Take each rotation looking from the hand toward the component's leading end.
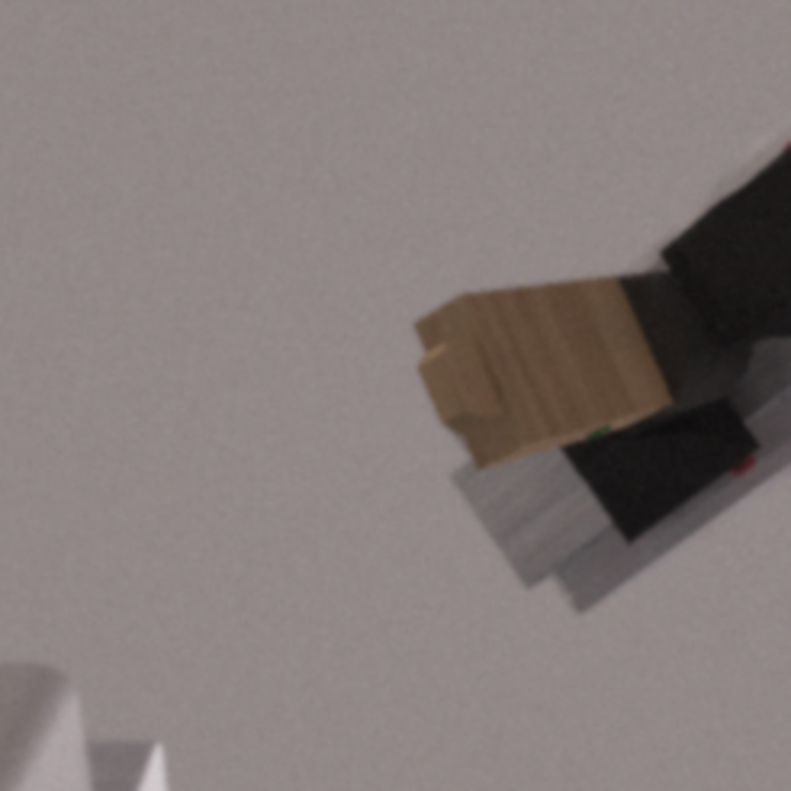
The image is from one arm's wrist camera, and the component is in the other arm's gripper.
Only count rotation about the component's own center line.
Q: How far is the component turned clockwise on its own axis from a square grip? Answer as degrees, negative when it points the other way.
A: -11
